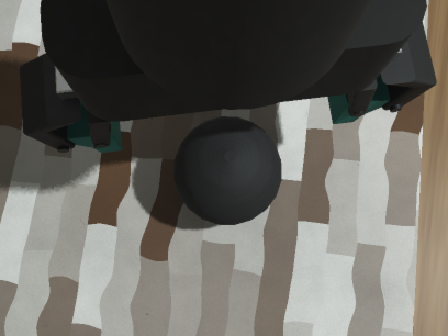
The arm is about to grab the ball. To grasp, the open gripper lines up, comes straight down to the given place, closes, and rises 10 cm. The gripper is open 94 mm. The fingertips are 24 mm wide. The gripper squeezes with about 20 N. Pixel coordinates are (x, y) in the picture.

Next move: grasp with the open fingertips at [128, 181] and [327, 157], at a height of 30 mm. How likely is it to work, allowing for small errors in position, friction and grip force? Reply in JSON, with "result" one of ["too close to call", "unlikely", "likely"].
{"result": "likely"}
